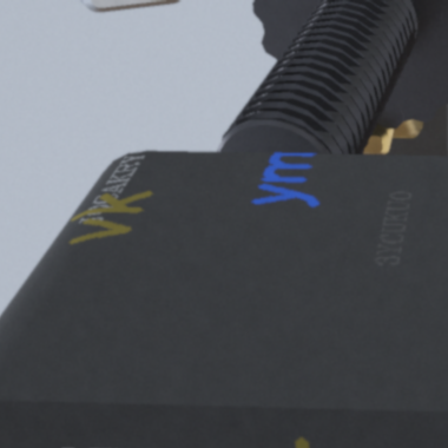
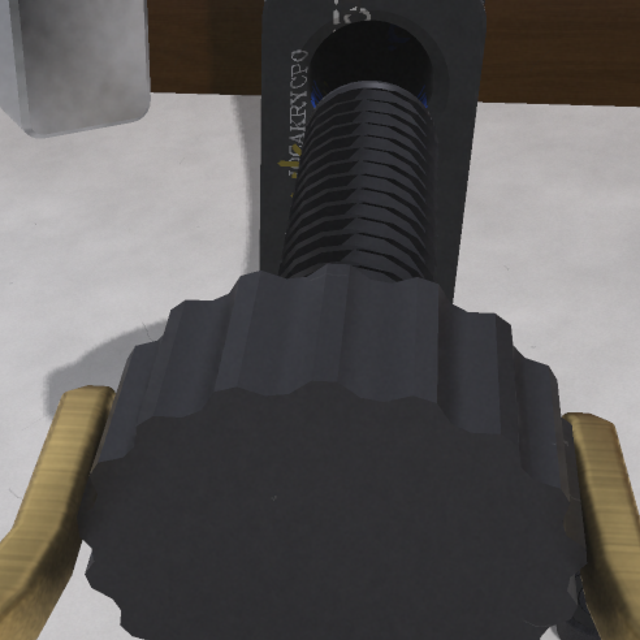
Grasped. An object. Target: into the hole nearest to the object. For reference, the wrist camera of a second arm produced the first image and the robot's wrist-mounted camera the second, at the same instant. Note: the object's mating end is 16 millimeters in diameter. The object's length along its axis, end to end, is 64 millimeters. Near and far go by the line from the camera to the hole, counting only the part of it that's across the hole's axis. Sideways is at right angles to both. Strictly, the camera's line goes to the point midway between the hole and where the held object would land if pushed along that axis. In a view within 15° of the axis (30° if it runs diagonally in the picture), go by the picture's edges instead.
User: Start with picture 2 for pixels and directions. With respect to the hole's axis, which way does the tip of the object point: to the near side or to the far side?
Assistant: Near side
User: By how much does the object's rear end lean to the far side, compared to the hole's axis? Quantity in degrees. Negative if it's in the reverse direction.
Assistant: 6
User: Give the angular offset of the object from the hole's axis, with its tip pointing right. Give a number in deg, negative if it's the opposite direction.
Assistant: 3
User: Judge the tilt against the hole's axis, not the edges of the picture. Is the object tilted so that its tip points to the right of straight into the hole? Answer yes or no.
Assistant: yes
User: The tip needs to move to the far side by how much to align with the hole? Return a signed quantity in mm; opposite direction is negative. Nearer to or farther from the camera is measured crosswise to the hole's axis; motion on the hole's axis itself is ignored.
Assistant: 2.6
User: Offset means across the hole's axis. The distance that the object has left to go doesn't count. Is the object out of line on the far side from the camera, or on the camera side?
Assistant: On the camera side, 2.6 mm.
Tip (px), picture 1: (275, 180)
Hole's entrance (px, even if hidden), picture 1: (259, 281)
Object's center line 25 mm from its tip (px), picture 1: (328, 90)
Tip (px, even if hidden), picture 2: (370, 138)
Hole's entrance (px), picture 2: (370, 87)
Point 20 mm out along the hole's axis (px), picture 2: (369, 151)
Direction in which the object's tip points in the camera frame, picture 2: [0.09, -0.64, 0.76]
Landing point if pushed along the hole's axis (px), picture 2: (371, 69)
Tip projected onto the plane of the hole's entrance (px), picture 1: (233, 280)
